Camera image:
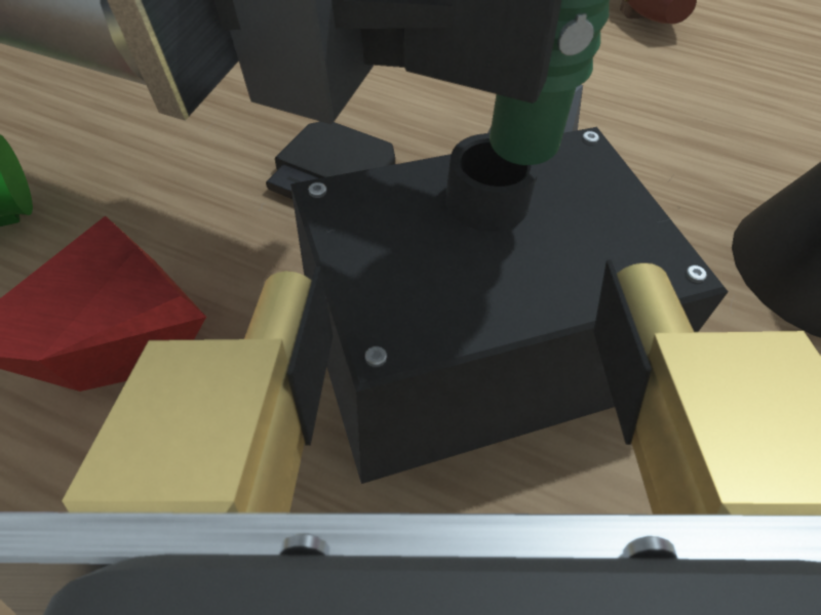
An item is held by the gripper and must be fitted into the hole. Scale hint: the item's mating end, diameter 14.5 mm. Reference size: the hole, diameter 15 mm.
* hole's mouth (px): (494, 161)
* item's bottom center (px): (524, 142)
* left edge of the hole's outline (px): (461, 155)
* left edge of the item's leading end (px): (491, 136)
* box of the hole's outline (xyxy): [461, 140, 528, 184]
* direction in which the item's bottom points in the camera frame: [-0.02, 0.57, 0.82]
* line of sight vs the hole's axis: 51 degrees
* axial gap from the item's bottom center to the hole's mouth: 9 mm
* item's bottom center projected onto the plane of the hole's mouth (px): (516, 175)

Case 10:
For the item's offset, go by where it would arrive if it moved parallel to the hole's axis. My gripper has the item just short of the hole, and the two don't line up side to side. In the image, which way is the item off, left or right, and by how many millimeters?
Right, 5 mm

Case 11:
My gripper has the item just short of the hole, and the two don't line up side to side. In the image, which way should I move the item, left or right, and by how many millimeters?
Left, 5 mm

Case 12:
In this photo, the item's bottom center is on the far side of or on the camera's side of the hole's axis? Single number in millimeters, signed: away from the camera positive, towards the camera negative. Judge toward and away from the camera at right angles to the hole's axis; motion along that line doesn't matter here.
-3

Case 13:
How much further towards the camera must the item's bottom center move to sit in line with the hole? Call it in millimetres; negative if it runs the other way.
-3

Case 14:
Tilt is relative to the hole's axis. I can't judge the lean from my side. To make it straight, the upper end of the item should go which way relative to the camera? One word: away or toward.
away

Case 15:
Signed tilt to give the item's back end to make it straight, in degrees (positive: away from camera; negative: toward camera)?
+2°
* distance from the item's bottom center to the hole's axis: 6 mm
